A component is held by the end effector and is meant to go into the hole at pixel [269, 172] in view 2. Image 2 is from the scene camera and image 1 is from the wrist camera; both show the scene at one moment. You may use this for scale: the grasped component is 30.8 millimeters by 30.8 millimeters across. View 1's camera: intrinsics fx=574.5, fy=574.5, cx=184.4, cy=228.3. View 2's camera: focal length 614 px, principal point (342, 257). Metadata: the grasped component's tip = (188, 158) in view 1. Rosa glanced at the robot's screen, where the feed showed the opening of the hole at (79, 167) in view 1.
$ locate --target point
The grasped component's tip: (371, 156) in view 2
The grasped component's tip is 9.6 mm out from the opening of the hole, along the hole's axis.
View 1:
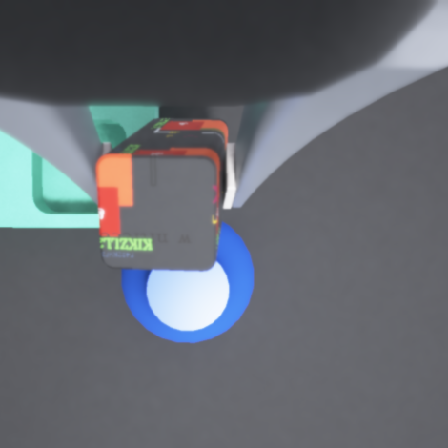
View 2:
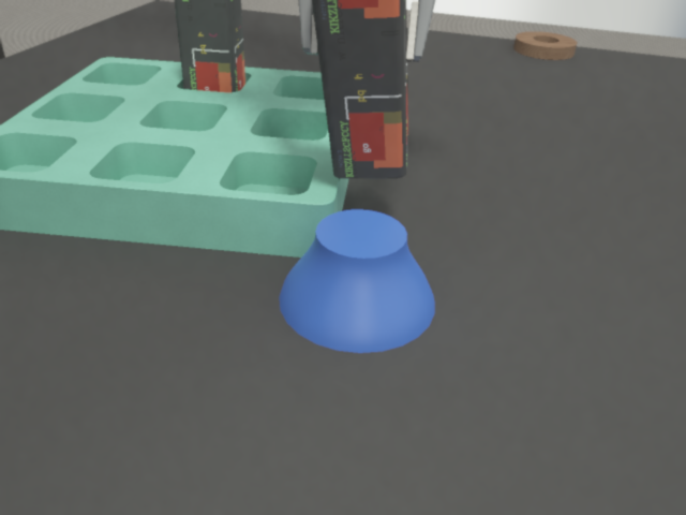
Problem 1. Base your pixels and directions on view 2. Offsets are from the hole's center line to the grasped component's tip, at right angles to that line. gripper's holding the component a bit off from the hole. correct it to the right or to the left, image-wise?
to the left

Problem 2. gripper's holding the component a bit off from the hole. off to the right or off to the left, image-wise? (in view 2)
to the right

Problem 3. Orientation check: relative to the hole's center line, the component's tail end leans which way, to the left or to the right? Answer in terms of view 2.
left

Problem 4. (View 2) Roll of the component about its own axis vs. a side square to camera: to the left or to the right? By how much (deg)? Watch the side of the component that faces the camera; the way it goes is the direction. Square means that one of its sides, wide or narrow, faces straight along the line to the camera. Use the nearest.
6 degrees left

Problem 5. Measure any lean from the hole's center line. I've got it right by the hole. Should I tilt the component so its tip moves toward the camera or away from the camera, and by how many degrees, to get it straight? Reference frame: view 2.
Tip toward the camera, 12°

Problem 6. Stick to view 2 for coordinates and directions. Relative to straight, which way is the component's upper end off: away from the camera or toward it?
Its upper end is off toward the camera.

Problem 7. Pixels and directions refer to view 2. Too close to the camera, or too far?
Too close.
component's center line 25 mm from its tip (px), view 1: (180, 171)
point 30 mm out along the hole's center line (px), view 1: (63, 165)
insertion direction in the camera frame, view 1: [0.00, -0.08, 1.00]
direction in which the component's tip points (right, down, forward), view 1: [0.11, -0.30, 0.95]
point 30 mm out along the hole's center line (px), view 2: (267, 106)
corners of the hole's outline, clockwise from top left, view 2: (237, 150), (319, 157), (306, 196), (215, 188)
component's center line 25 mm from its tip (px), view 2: (368, 106)
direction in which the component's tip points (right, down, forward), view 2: [0.09, 0.69, 0.72]
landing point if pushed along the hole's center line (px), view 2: (370, 177)
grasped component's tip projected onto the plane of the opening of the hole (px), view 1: (188, 159)

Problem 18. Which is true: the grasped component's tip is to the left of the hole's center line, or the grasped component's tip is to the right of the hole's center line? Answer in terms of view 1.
right

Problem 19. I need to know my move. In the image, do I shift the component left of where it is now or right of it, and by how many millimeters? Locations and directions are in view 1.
Left of it, 44.1 mm

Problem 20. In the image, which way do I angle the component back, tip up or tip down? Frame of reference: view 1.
Tip down
